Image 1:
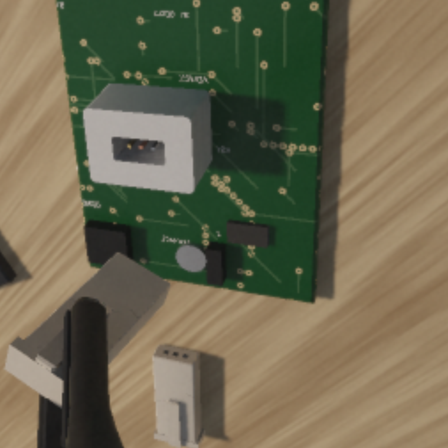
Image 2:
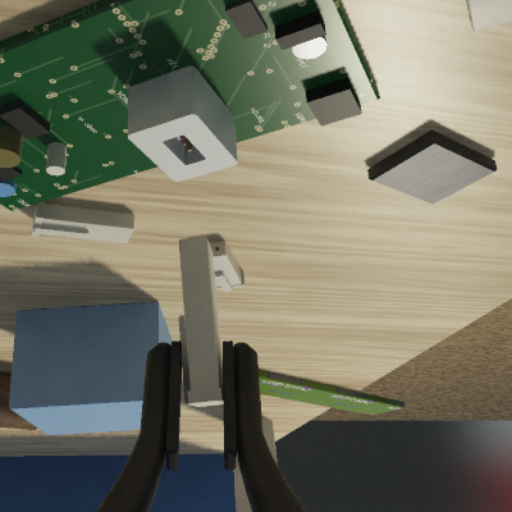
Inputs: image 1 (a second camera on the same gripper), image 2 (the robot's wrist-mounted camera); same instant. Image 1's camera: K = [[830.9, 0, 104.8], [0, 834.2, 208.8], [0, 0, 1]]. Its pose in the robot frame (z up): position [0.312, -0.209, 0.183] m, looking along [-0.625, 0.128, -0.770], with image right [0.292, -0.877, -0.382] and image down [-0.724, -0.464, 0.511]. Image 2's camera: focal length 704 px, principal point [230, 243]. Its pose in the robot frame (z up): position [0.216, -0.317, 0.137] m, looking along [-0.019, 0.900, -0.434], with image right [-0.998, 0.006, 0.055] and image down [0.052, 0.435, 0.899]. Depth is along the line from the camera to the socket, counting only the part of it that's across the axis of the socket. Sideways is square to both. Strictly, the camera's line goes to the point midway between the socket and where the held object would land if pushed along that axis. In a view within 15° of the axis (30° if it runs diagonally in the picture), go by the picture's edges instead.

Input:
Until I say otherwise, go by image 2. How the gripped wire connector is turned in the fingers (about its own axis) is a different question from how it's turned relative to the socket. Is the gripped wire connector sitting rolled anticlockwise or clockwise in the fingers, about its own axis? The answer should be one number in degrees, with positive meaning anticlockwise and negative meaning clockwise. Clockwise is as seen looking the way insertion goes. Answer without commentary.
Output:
6.4

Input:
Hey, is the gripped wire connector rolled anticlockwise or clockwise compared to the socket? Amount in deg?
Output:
clockwise, 19.4 degrees

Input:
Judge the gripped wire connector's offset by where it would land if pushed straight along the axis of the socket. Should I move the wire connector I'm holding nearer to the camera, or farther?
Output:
I should move it farther.

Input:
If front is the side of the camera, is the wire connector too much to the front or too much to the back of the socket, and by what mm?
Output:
Too much to the front, 12.9 mm.

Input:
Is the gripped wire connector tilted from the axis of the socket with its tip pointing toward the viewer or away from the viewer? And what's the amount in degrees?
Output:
toward, 9.6 degrees
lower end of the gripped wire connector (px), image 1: [141, 277]
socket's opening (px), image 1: [138, 151]
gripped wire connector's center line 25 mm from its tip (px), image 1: [53, 367]
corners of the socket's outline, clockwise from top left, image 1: [111, 136], [164, 141], [165, 166], [113, 160]
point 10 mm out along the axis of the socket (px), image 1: [119, 176]
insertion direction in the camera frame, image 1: [0.38, -0.51, 0.77]
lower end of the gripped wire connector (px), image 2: [196, 245]
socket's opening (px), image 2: [184, 150]
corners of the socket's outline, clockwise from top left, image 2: [161, 141], [183, 134], [206, 159], [185, 165]
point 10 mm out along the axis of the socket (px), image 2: [186, 191]
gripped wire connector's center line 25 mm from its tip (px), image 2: [207, 385]
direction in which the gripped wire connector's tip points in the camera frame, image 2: [-0.09, -0.96, 0.28]
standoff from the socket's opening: 28.8 mm
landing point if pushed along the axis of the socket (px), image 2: [191, 114]
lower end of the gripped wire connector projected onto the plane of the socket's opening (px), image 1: [194, 190]
